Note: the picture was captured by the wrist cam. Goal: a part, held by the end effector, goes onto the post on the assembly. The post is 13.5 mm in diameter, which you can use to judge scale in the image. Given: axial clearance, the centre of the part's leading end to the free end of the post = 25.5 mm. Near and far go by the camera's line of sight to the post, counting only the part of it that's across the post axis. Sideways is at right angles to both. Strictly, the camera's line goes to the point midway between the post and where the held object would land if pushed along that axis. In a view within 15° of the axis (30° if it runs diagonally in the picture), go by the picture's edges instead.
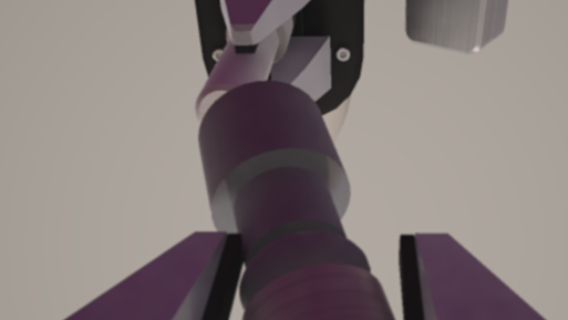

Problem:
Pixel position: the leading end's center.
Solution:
[261, 134]
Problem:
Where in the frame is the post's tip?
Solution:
[223, 114]
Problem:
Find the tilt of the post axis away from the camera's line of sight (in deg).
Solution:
26°
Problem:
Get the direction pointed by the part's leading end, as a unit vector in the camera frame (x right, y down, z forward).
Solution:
[-0.24, -0.71, 0.66]
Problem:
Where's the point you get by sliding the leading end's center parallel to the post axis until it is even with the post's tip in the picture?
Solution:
[276, 84]
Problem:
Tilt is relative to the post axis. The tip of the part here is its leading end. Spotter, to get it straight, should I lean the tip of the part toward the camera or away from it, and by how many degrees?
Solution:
Away from the camera, 4°
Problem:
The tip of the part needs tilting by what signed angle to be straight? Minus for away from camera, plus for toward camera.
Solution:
-4°
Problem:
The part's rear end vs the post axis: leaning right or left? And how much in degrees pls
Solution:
Right, 20°
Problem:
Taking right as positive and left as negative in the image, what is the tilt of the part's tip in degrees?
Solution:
-20°
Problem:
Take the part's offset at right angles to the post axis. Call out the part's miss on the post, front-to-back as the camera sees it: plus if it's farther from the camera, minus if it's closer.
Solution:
-11.5 mm
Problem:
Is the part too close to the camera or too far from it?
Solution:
Too close
